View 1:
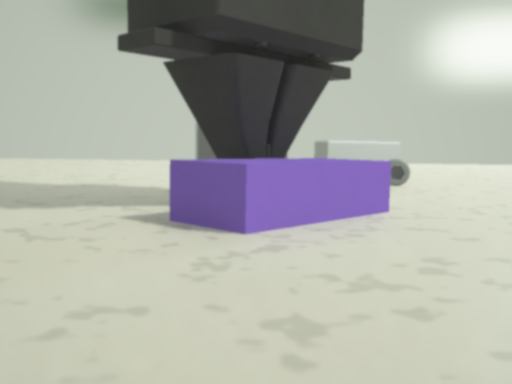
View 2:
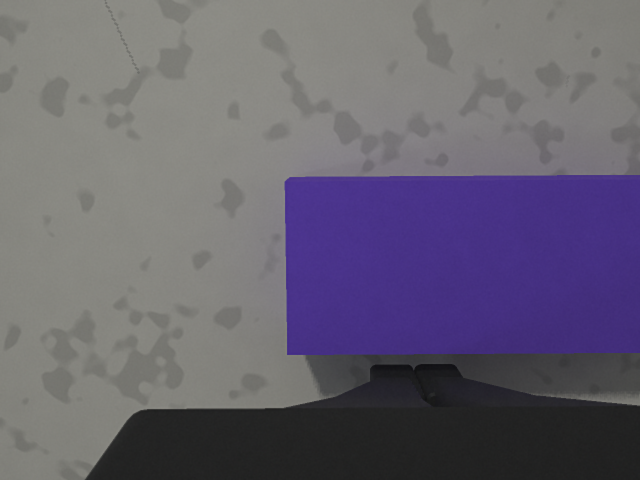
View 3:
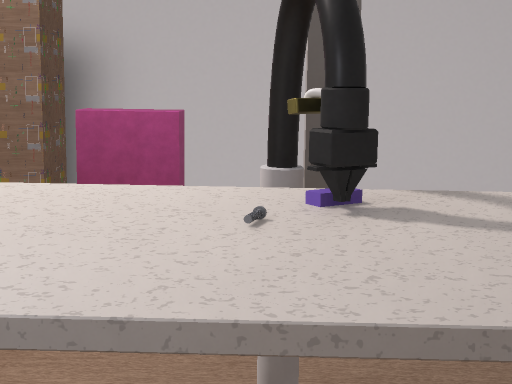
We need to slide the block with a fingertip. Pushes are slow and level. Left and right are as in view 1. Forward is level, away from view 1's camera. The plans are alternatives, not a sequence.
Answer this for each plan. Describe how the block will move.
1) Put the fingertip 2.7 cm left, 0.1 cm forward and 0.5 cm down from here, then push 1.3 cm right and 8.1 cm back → It slides, and turns counterclockwise by about 35° (seen from above).
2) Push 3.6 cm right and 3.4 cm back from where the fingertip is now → It slides, and turns clockwise by about 30° (seen from above).
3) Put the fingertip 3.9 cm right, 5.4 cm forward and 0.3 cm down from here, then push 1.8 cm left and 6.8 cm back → It slides, and turns clockwise by about 20° (seen from above).
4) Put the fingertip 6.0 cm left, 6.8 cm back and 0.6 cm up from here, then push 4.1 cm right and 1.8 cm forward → It slides along with almost no turn.
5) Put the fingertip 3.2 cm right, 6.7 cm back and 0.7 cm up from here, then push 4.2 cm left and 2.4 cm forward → It slides, and turns clockwise by about 45° (seen from above).
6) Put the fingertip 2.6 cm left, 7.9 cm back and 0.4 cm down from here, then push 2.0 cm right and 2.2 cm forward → It slides along with almost no turn.
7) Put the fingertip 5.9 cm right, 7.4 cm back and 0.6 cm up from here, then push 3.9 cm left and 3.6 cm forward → It slides along with almost no turn.
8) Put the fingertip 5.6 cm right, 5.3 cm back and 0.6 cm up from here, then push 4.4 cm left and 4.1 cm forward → It slides, and turns counterclockwise by about 40° (seen from above).
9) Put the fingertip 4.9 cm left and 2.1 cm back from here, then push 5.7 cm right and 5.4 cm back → It slides, and turns counterclockwise by about 50° (seen from above).
